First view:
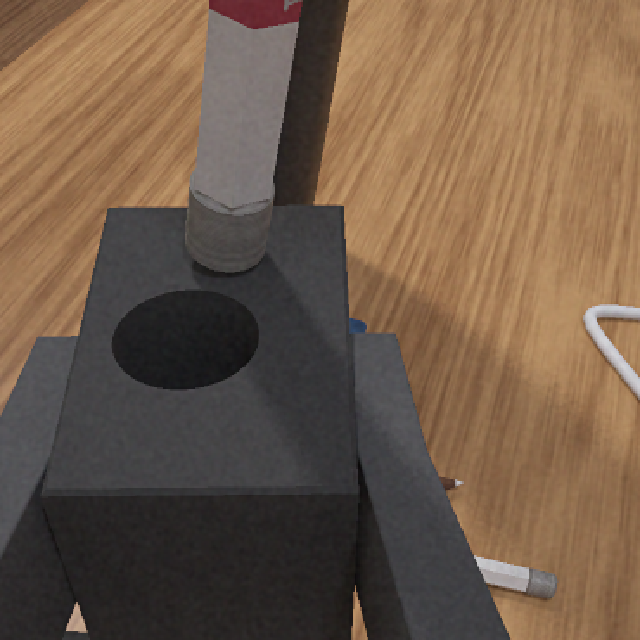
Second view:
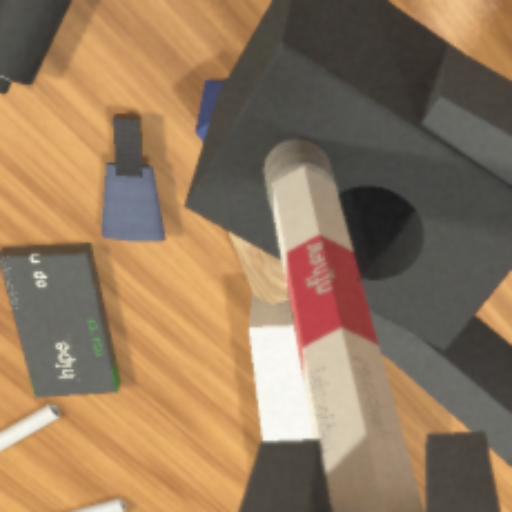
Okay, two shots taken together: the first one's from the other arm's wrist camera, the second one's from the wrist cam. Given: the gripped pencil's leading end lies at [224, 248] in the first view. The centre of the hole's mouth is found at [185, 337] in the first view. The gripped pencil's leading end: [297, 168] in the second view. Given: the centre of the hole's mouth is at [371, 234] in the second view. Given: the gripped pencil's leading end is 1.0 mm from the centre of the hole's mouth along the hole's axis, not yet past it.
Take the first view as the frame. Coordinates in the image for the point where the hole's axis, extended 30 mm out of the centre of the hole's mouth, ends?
[154, 109]

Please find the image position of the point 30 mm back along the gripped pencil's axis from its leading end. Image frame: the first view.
[250, 42]

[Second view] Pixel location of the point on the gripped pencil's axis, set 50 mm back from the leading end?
[332, 324]

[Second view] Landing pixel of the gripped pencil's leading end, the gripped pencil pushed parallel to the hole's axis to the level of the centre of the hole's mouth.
[297, 166]

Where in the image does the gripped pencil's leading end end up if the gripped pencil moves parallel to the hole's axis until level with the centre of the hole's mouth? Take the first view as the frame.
[225, 254]

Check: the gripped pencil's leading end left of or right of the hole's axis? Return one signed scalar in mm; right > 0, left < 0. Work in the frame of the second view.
-13.0

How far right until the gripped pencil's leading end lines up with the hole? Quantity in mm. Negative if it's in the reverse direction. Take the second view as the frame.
+13.0

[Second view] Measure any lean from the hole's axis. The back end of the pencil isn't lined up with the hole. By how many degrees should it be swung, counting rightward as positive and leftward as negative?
-9°

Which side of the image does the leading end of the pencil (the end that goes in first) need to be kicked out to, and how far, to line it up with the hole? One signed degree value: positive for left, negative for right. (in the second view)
-9°

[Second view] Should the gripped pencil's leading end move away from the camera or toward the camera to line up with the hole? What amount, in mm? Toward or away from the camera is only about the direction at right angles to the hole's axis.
Away, 9.9 mm

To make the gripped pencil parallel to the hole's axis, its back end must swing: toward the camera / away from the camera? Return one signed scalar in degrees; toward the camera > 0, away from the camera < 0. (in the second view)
-6

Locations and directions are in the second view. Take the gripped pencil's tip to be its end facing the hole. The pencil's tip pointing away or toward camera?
away

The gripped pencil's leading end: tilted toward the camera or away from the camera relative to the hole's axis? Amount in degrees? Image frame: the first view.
Away, 7 degrees

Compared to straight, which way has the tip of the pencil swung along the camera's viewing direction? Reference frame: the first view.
Away from the camera
